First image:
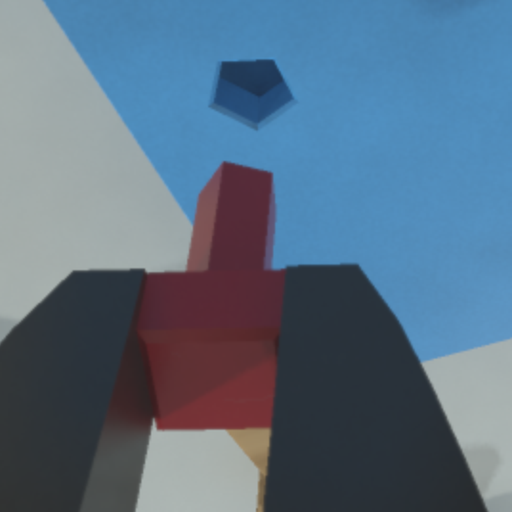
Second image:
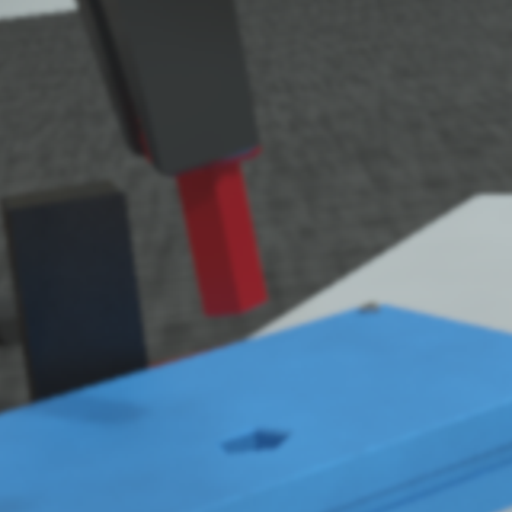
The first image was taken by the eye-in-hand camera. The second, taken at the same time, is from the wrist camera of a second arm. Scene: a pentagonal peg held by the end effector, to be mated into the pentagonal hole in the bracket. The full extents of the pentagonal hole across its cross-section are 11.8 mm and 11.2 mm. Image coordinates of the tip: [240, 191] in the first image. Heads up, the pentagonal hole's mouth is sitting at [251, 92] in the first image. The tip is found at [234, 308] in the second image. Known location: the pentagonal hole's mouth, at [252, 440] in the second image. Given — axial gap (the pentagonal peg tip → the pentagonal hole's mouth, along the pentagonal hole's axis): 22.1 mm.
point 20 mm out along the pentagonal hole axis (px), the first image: [242, 182]
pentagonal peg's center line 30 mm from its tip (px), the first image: [221, 351]
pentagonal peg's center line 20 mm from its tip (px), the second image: [209, 187]
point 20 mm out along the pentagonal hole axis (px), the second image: [237, 320]
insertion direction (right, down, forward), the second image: [0.11, 0.98, 0.18]
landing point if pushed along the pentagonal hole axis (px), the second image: [251, 440]
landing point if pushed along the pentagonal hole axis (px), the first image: [251, 91]
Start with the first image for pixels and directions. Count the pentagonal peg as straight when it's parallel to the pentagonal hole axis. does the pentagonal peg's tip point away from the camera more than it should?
yes
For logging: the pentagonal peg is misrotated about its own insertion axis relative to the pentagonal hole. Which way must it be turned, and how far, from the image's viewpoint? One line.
counterclockwise 20 degrees
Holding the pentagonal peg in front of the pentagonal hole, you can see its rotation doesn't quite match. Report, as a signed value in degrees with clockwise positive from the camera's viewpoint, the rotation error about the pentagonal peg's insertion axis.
+20 degrees
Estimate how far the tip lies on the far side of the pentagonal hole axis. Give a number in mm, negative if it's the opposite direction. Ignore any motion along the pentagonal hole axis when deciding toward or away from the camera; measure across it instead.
0
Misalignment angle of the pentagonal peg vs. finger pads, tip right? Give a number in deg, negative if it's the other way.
0
